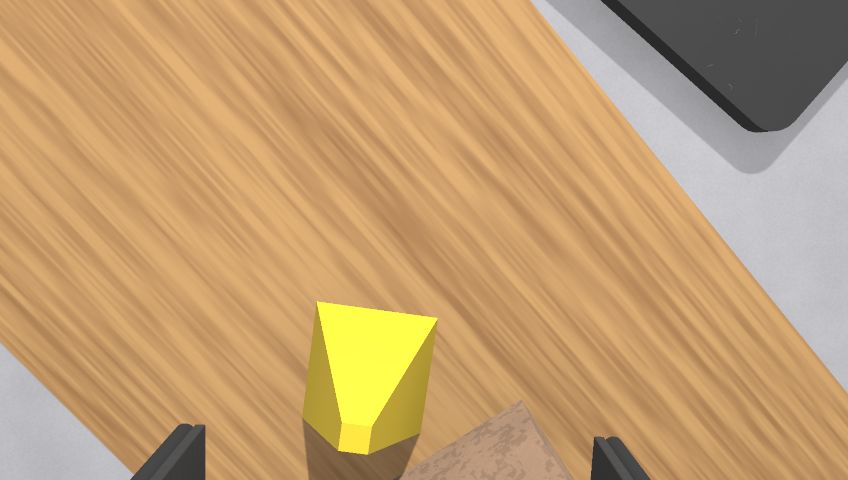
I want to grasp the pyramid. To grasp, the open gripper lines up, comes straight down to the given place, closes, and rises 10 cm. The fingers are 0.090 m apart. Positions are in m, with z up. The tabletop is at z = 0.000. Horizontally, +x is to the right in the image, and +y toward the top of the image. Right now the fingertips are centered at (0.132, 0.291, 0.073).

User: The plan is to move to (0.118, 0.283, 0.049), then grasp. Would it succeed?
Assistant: Yes
